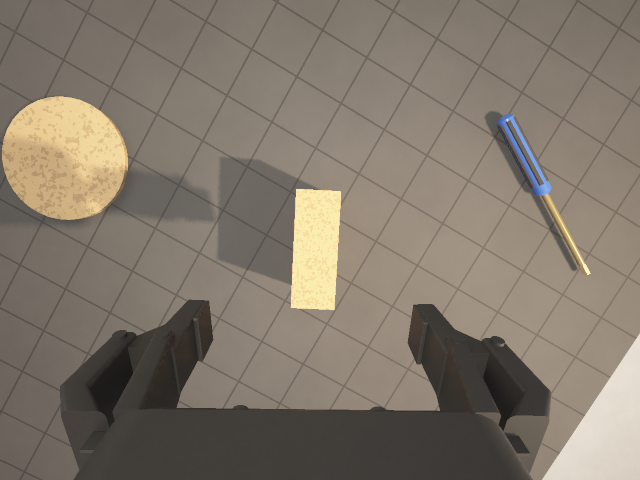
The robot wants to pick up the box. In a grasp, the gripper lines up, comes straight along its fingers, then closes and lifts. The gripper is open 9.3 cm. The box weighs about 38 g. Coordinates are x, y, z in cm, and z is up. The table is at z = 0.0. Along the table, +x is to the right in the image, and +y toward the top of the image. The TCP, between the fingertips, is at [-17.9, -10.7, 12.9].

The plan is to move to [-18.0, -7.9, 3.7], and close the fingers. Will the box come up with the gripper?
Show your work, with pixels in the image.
Open fingertips: [249, 242] and [372, 244]
Their height above the table: 3.7 cm
Way in: clear.
The fingers overlap it by 2.9 cm from their tips.
Width at the pads: 2.9 cm
Once gripped, the pads press on it head-on.
Weight: about 38 g
Center of mass: [315, 245]
The pads can hold that.
Answer: Yes

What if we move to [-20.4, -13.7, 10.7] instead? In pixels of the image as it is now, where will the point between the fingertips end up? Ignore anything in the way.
[266, 361]

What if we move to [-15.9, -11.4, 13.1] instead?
[355, 338]

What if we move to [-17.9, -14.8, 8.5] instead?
[312, 360]

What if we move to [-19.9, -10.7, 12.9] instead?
[268, 322]
